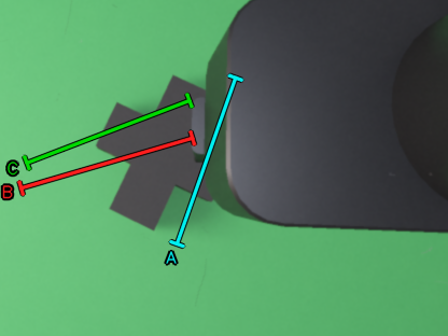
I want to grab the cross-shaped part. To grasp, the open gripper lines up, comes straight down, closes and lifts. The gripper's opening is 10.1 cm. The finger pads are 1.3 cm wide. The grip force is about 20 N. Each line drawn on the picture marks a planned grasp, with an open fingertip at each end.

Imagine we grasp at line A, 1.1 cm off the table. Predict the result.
It's held firmly, and lifts cleanly.
